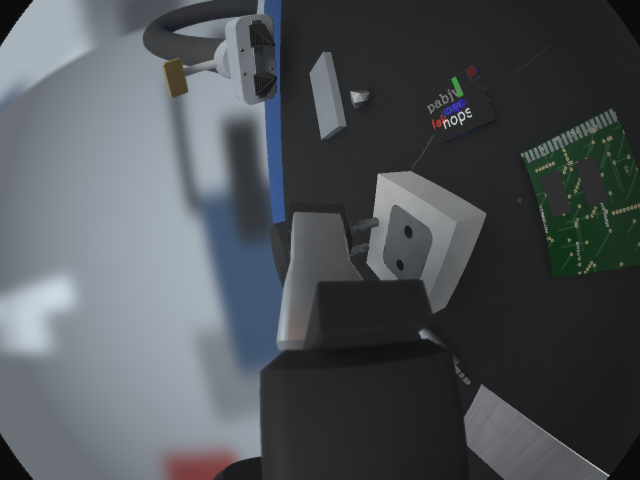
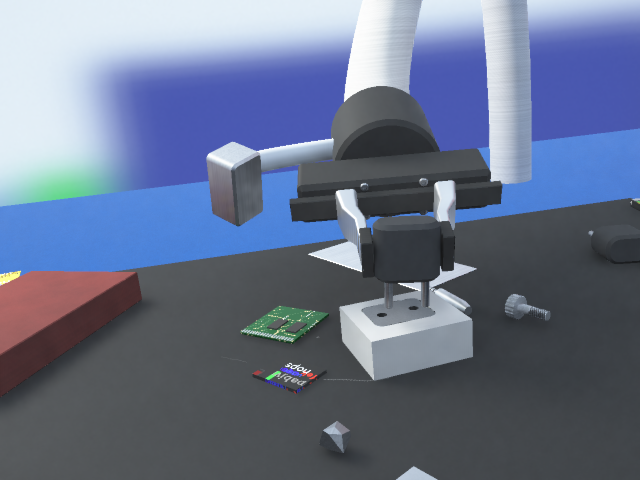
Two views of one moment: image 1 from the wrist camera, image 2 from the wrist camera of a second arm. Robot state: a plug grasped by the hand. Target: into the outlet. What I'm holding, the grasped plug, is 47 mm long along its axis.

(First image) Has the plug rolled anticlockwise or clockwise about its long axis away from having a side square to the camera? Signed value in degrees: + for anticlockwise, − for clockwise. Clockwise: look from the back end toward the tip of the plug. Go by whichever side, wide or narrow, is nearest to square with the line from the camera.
+33
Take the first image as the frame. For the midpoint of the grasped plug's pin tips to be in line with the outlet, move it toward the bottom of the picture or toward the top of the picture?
down
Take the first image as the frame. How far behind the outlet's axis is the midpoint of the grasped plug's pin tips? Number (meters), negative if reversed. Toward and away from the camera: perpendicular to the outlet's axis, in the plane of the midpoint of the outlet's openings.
+0.0105
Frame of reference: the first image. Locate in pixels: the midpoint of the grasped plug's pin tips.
(372, 234)
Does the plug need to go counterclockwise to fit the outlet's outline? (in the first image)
Yes
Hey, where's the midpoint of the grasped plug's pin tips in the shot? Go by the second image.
(406, 306)
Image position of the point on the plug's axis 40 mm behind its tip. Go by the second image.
(406, 233)
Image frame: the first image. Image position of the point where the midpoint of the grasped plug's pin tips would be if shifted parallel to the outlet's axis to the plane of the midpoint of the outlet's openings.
(386, 231)
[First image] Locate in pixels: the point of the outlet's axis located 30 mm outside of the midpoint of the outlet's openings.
(346, 266)
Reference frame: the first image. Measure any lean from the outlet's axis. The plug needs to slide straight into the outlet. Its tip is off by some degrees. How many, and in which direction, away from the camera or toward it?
2 degrees, toward the camera.
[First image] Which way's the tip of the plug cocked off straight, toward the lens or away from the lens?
Toward
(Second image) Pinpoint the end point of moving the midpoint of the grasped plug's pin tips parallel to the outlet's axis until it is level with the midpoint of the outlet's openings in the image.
(407, 321)
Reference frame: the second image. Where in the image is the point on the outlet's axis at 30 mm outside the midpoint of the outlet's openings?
(394, 260)
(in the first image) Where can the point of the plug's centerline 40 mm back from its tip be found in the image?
(291, 256)
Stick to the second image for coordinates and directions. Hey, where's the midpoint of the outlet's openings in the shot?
(397, 311)
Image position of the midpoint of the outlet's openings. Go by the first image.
(404, 249)
